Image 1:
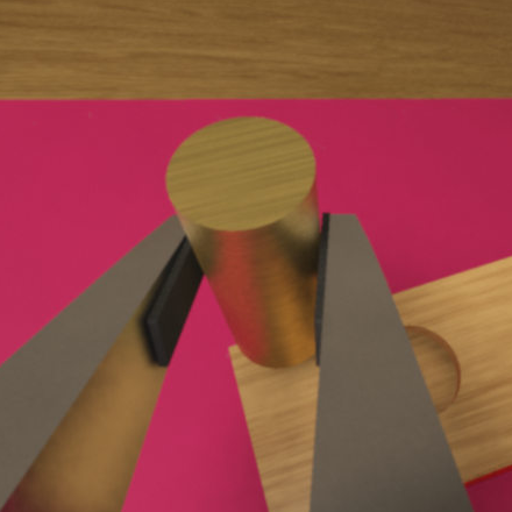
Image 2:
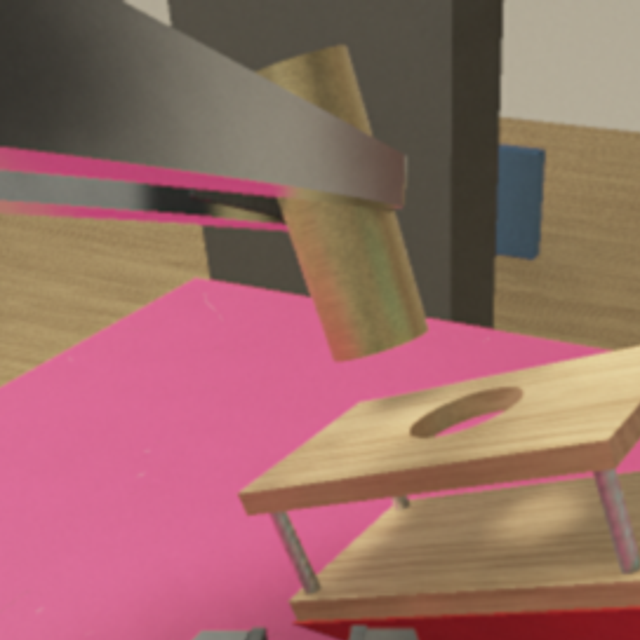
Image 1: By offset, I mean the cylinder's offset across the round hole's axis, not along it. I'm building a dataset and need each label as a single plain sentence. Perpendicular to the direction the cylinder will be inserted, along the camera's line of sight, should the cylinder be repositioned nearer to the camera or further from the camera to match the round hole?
It should be repositioned nearer to the camera.
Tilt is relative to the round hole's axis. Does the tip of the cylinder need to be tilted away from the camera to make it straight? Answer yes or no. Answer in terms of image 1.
yes
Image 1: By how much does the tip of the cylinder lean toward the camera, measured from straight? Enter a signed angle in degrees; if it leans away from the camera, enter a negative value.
4°
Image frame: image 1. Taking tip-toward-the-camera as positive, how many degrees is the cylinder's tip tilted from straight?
4 degrees
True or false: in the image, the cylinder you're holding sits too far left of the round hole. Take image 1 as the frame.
True
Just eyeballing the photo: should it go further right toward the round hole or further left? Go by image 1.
It should go further right.
